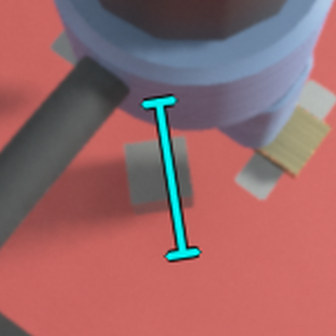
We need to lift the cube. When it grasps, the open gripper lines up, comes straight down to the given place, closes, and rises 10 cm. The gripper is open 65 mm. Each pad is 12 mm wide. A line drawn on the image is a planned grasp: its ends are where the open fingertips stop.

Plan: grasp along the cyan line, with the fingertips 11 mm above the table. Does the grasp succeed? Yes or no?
Yes
